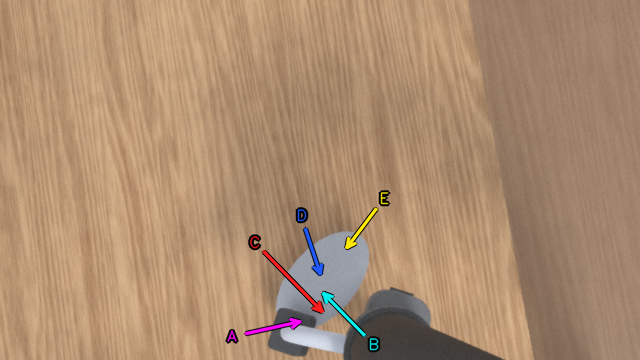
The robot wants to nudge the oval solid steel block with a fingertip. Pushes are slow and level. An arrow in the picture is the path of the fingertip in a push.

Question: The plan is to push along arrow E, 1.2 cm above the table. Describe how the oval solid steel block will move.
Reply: It slides along with almost no turn.
